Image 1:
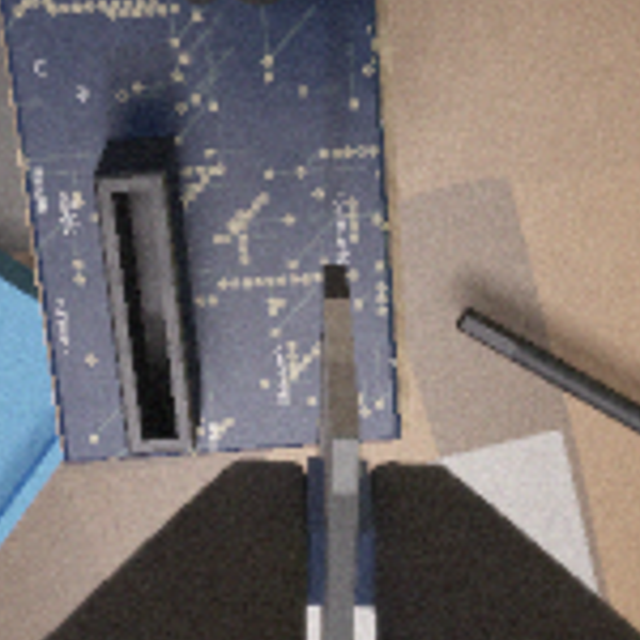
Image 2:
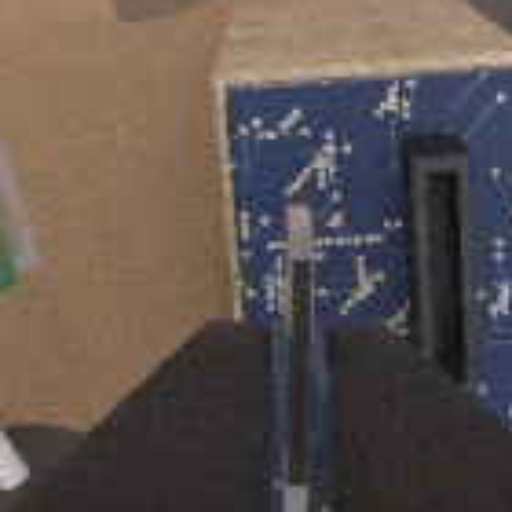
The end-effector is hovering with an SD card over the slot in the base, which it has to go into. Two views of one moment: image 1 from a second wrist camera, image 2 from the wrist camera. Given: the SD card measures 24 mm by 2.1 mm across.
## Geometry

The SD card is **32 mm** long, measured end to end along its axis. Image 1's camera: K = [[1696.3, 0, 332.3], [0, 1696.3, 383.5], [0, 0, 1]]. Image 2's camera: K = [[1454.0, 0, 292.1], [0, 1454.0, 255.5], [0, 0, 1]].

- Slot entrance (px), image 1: (145, 318)
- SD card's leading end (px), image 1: (331, 390)
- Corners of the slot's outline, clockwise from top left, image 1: (111, 192), (150, 189), (178, 438), (141, 441)
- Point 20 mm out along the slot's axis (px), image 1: (126, 400)
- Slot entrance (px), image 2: (446, 279)
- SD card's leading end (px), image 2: (294, 306)
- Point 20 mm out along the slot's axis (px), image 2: (468, 334)
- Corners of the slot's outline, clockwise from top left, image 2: (425, 171), (458, 169), (466, 383), (435, 385)
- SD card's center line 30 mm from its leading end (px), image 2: (298, 391)
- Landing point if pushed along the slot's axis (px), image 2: (293, 268)
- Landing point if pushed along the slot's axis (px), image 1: (328, 331)

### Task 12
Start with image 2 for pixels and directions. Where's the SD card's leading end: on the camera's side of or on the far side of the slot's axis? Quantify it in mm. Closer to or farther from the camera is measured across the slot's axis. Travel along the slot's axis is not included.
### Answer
Camera's side, 5.3 mm

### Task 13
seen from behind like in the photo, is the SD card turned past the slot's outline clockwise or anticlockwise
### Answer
clockwise

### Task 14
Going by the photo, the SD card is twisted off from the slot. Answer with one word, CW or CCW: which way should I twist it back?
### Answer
CCW

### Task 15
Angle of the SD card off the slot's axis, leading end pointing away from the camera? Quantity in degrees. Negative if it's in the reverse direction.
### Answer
3

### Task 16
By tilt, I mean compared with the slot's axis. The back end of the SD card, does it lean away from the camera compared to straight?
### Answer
No
